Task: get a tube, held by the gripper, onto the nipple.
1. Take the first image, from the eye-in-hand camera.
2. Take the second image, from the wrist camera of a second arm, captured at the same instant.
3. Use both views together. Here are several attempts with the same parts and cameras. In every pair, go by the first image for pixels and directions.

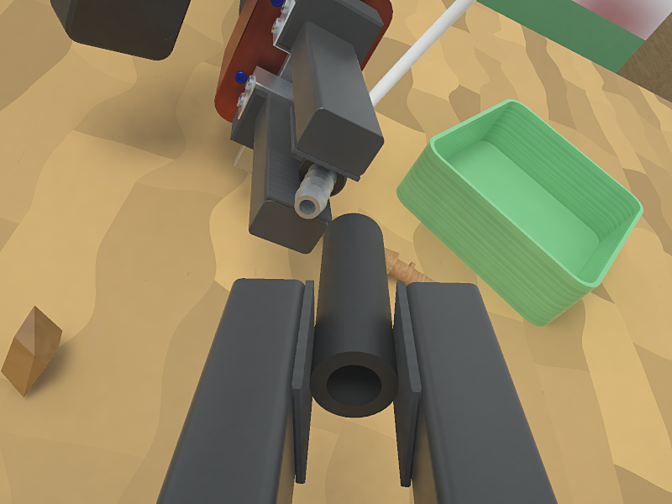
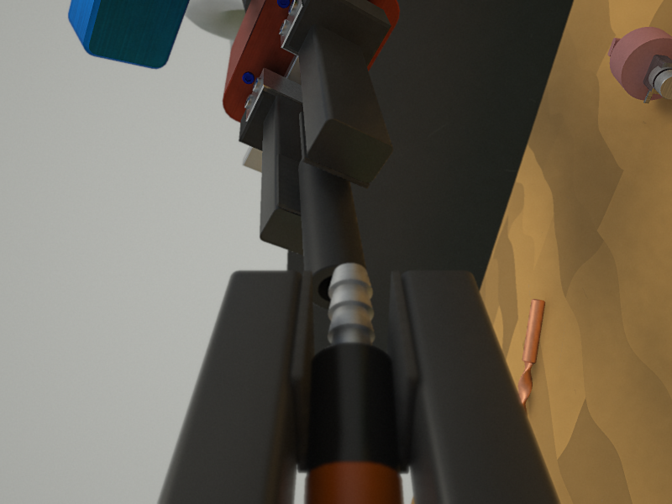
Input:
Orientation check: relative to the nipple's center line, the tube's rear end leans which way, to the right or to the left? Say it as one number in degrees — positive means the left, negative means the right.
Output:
-7
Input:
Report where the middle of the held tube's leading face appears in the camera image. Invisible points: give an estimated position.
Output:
[353, 239]
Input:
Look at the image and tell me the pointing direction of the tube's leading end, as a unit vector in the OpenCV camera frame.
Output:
[0.03, -0.49, 0.87]

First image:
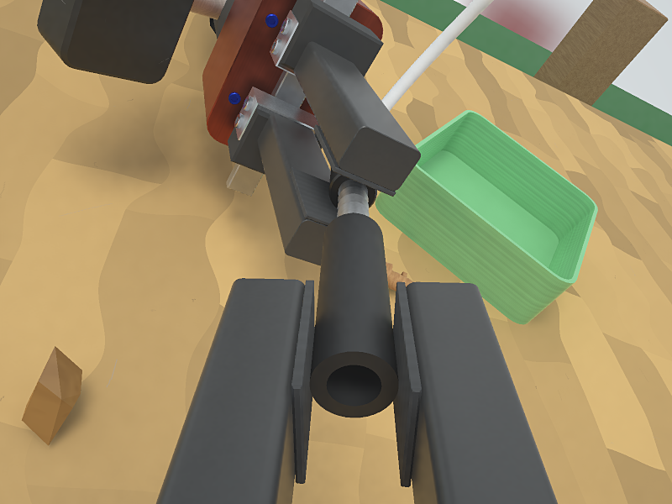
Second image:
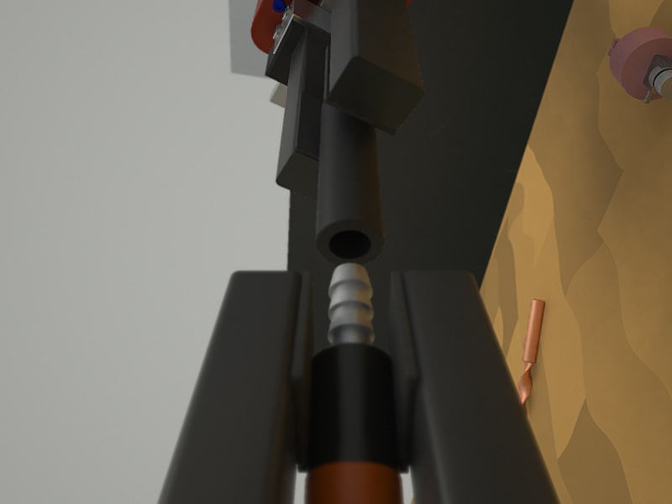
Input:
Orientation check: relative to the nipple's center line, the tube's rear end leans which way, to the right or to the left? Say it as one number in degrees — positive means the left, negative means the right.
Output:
0
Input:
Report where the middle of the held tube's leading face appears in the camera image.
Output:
[353, 239]
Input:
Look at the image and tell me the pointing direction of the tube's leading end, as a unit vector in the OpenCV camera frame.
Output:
[0.03, -0.49, 0.87]

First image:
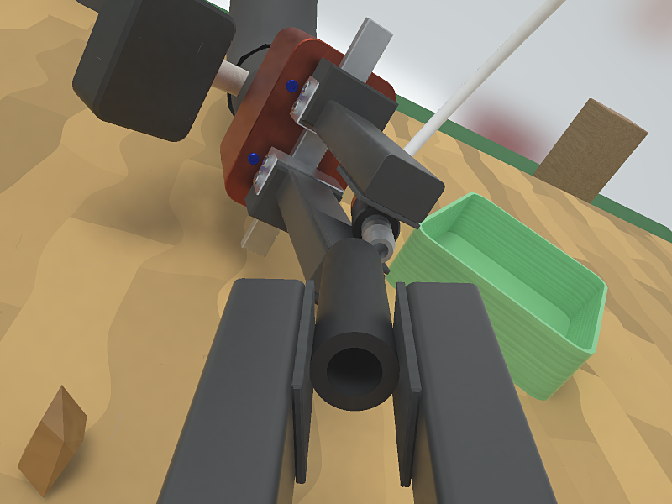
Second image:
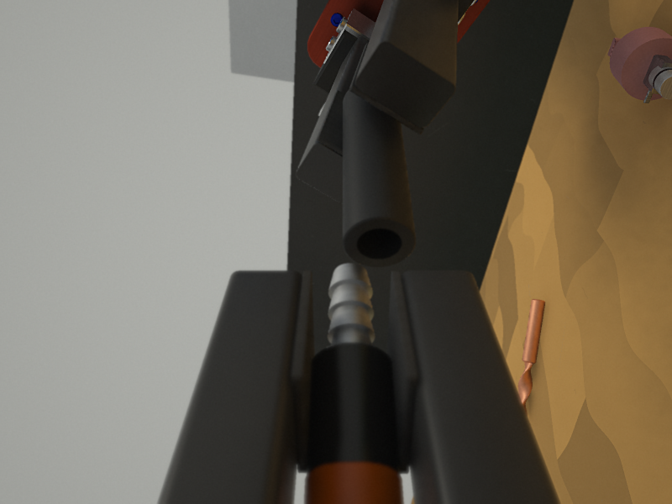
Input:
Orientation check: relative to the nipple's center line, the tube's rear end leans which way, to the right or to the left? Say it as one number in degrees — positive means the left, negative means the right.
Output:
0
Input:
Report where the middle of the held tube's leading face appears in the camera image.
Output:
[352, 265]
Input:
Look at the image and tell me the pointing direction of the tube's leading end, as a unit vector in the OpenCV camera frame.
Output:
[0.03, -0.31, 0.95]
